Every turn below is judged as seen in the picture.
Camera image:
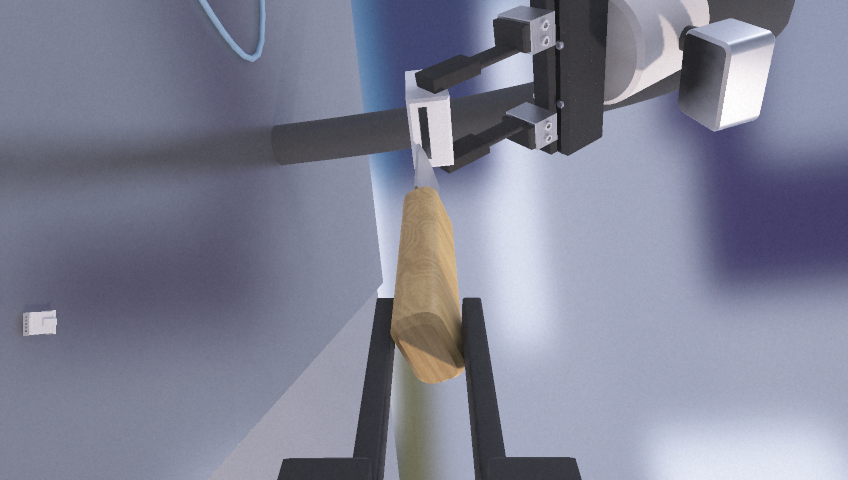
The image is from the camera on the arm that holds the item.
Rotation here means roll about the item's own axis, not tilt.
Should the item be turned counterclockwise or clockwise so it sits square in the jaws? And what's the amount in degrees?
clockwise, 23°
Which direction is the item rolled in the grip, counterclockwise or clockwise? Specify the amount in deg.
counterclockwise, 23°
